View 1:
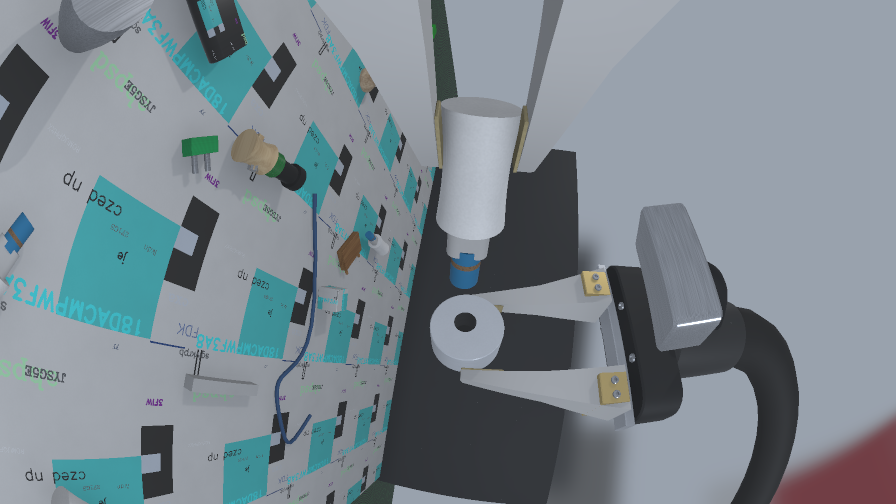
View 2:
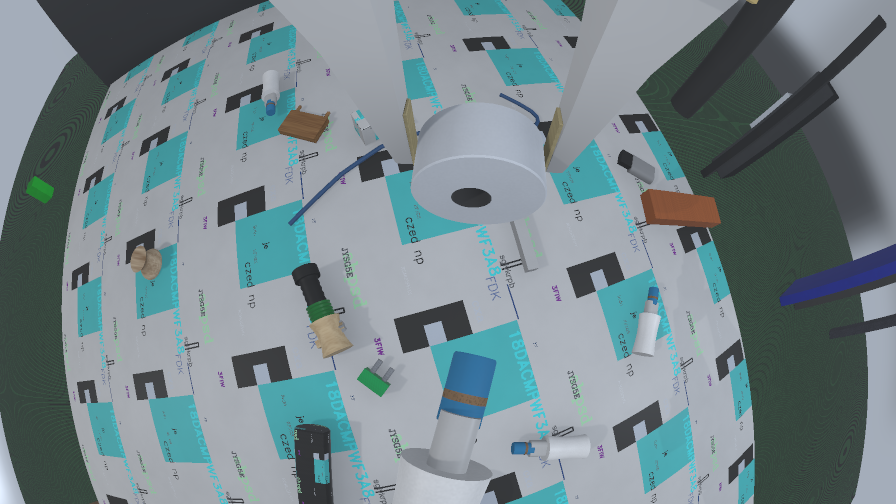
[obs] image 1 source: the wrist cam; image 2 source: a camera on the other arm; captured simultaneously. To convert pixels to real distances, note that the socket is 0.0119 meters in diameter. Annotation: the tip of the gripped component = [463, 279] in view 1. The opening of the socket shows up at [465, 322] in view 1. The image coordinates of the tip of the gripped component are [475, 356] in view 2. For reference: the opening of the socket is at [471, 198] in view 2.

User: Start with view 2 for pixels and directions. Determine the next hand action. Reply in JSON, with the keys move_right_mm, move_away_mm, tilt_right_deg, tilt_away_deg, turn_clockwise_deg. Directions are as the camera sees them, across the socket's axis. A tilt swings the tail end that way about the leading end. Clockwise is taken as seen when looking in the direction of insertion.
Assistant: {"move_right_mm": -3.7, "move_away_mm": -2.3, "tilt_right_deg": 10, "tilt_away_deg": 3, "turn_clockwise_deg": 0}
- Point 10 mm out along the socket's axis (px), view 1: [466, 312]
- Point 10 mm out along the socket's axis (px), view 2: [469, 229]
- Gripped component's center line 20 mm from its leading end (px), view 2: [456, 429]
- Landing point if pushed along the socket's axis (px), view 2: [483, 202]
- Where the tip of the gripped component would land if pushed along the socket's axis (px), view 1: [460, 328]
